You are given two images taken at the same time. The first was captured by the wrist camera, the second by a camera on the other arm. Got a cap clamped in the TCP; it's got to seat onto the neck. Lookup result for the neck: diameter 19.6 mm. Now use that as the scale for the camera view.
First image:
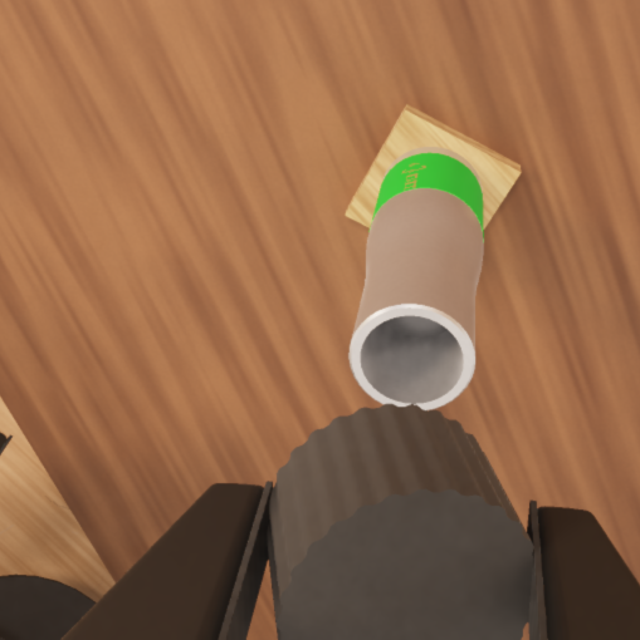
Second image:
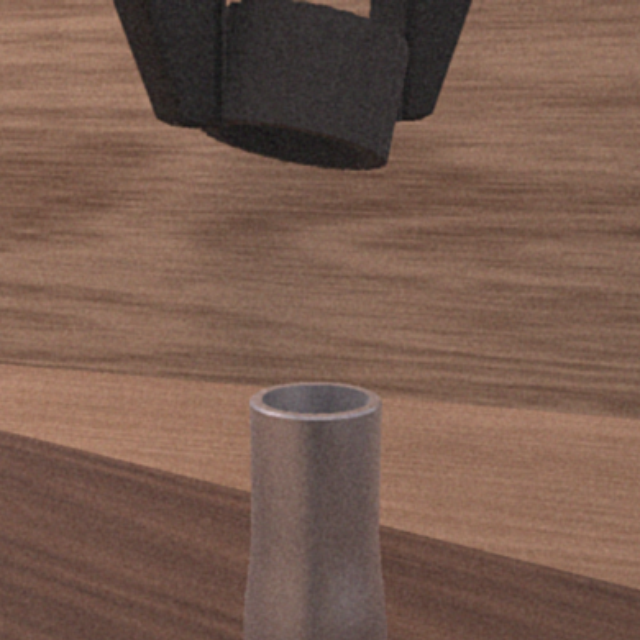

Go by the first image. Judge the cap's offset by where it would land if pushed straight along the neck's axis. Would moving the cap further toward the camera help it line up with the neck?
No

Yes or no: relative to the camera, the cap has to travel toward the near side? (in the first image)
No

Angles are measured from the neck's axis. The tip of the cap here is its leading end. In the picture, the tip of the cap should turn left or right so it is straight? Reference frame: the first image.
right

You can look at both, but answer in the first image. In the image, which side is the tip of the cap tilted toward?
Left

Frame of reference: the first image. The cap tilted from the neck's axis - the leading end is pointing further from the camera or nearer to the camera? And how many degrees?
Further, 7.3°

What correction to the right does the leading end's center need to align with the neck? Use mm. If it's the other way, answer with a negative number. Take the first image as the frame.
+1
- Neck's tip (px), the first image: [411, 360]
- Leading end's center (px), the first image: [381, 506]
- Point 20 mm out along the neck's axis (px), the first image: [401, 446]
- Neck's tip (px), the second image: [315, 398]
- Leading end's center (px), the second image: [293, 146]
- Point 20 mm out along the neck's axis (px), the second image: [316, 262]
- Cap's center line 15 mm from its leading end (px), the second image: [313, 37]
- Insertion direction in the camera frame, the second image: [0.01, 0.94, 0.33]
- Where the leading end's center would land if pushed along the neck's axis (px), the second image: [293, 393]
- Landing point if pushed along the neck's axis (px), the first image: [404, 336]

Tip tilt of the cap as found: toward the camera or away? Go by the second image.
As found, the tip is tilted 14.3° toward the camera.

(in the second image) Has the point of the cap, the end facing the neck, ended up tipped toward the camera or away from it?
Toward the camera
